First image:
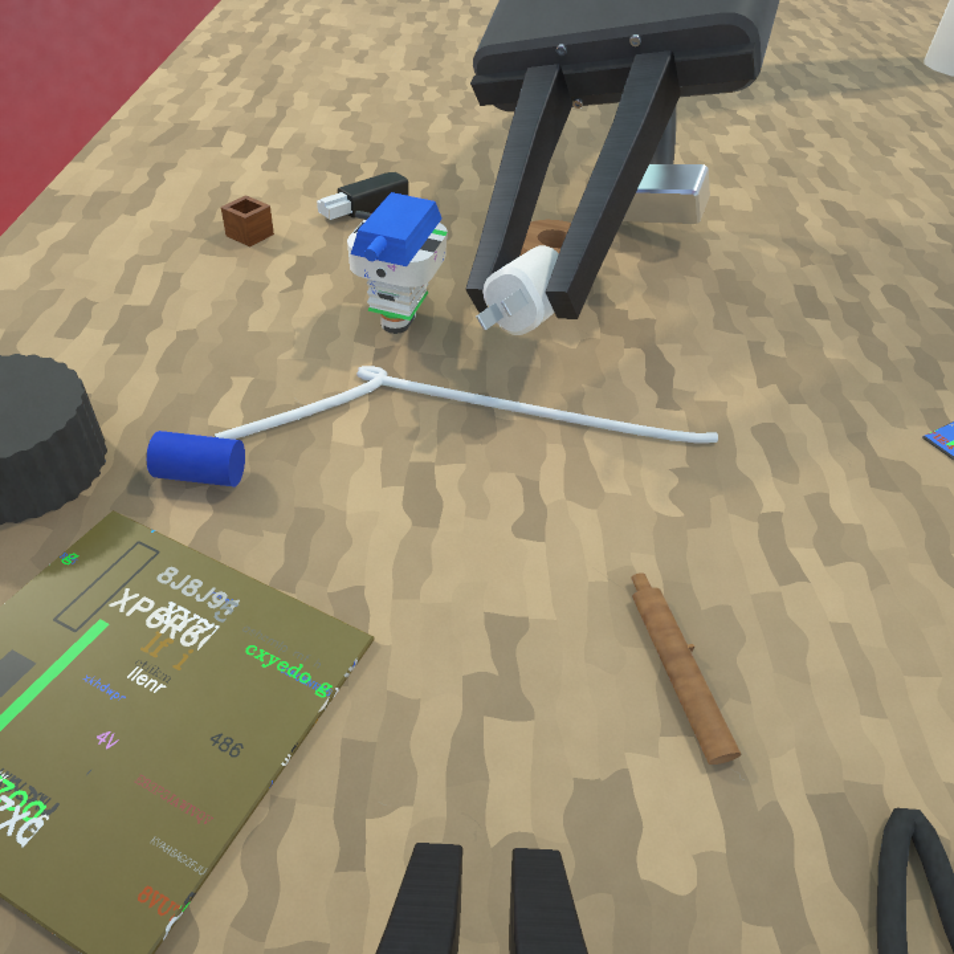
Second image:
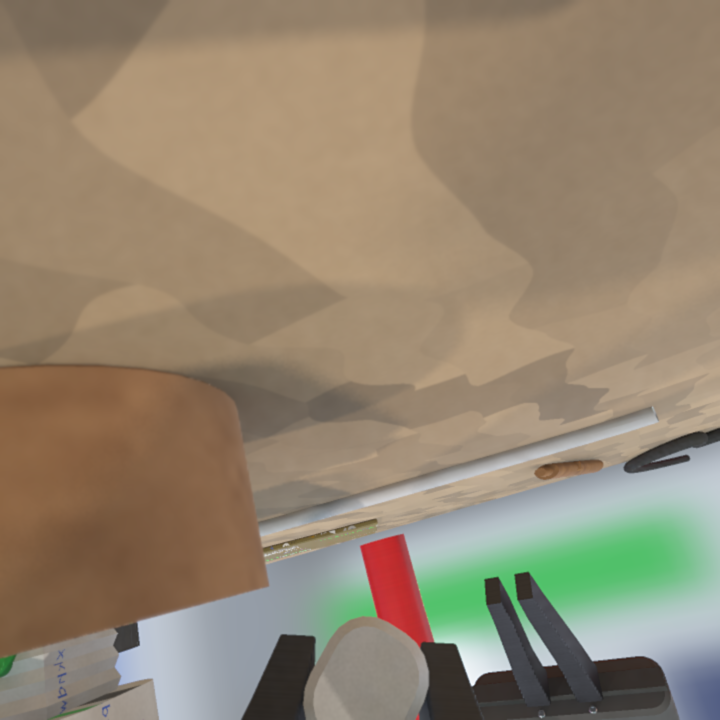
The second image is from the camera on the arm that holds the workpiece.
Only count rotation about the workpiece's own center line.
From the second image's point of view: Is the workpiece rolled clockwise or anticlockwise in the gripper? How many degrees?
27.8 degrees clockwise
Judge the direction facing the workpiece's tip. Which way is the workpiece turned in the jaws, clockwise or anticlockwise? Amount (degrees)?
27.8 degrees anticlockwise
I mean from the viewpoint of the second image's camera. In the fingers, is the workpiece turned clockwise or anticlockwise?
clockwise
